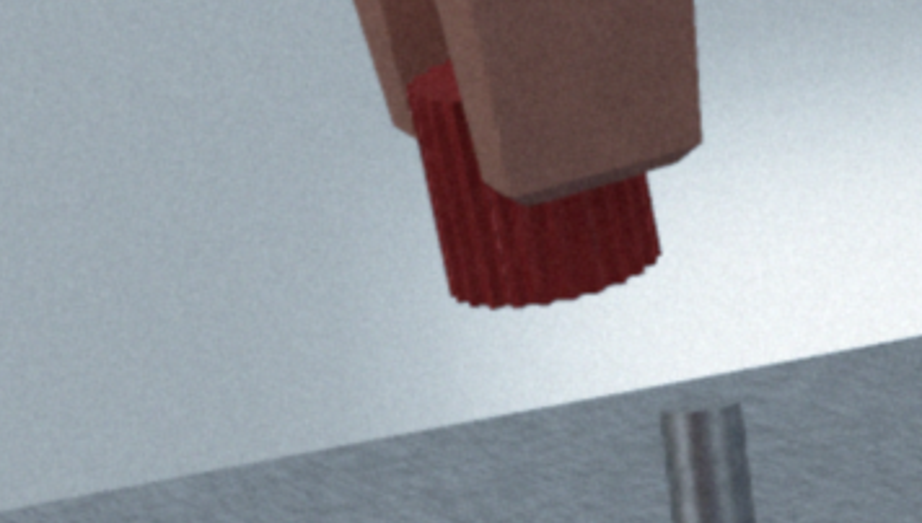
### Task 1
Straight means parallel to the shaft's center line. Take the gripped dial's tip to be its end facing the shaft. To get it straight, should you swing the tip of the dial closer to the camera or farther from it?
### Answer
closer
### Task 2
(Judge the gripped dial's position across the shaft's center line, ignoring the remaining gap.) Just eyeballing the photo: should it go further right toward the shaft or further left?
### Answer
It should go further right.
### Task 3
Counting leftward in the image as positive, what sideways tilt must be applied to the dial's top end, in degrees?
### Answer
-4°
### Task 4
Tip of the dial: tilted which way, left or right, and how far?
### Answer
4° to the right
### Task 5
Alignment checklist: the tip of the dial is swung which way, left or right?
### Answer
right
